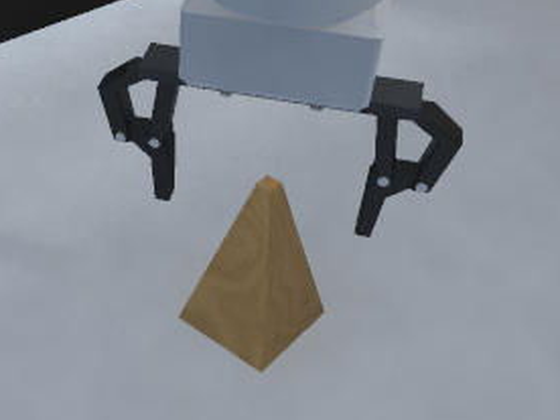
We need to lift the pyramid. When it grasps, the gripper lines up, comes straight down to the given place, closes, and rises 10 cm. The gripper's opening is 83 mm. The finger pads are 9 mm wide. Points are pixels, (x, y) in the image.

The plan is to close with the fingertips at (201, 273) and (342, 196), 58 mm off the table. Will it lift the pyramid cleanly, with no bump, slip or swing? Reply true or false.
true
